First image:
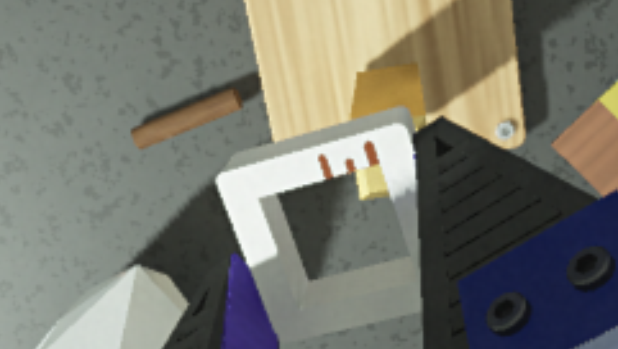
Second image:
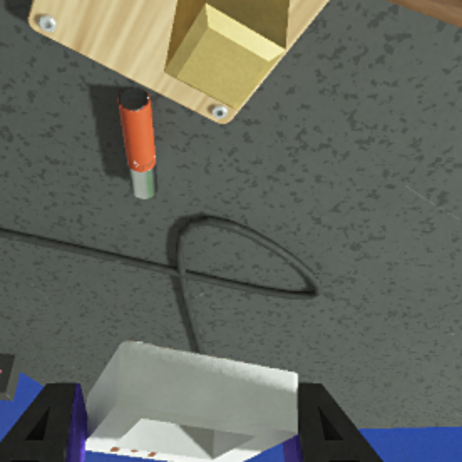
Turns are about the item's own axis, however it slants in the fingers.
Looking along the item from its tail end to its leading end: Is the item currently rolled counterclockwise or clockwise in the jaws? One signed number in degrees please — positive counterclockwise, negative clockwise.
-19
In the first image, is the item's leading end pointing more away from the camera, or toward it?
Away
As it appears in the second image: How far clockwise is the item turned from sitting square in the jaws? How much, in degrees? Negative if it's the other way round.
19
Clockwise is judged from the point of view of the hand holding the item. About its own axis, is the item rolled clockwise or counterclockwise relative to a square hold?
Clockwise
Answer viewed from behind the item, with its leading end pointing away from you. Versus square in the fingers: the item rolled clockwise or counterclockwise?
Clockwise
